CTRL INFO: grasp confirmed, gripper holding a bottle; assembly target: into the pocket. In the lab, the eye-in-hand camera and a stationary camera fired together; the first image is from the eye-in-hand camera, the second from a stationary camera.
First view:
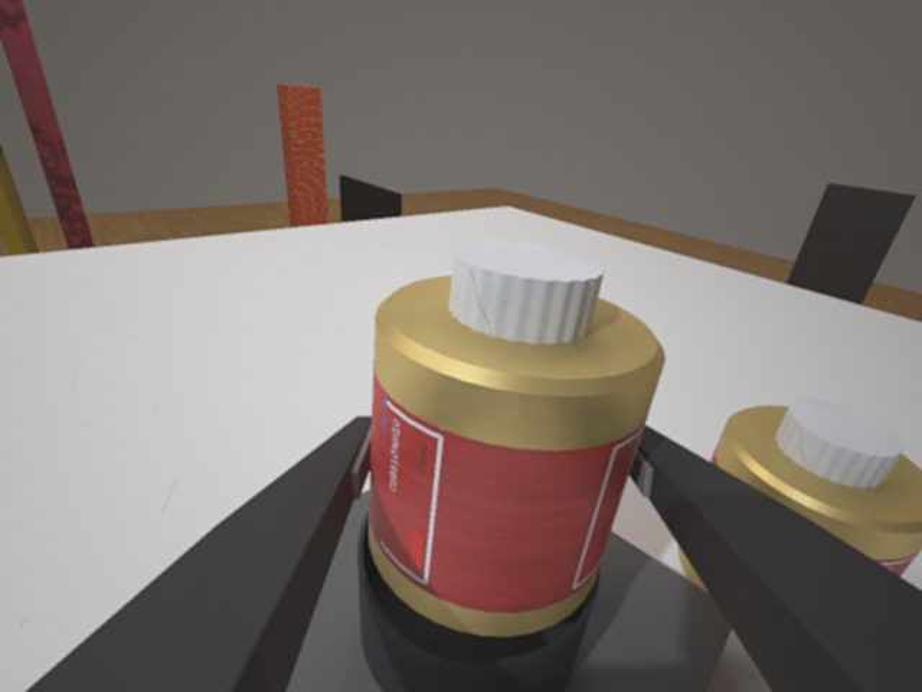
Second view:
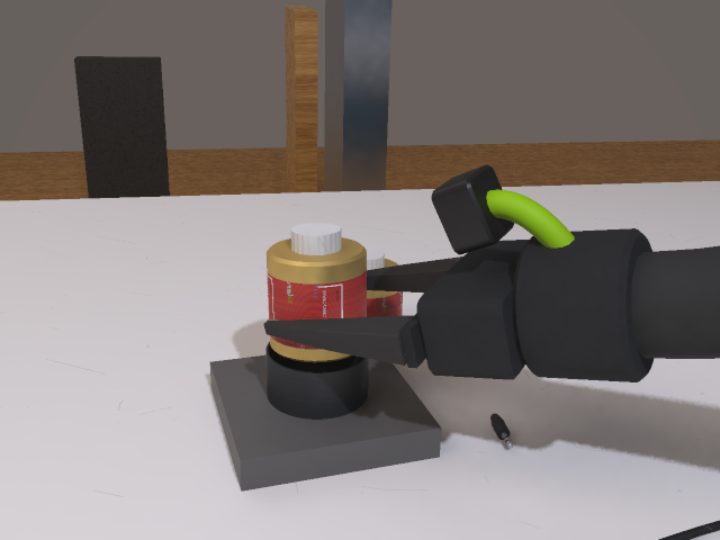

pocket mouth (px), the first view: [478, 538]
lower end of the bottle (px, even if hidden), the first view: [482, 530]
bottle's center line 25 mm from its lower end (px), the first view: [495, 455]
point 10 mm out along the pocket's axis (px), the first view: [482, 511]
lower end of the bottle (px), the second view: [318, 343]
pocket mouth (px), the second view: [317, 348]
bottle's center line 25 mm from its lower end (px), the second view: [317, 306]
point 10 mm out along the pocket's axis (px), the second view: [317, 334]
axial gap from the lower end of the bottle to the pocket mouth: 3.1 mm
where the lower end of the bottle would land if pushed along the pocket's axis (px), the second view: [318, 348]
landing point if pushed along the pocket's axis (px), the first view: [481, 538]
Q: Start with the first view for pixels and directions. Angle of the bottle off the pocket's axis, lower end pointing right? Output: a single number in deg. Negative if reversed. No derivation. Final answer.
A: -1
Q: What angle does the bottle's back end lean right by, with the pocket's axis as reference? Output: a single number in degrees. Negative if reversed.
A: 1
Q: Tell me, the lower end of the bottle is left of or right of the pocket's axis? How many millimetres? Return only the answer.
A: 0.8 mm right
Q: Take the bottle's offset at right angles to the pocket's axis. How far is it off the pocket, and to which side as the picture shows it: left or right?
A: 0.8 mm to the right
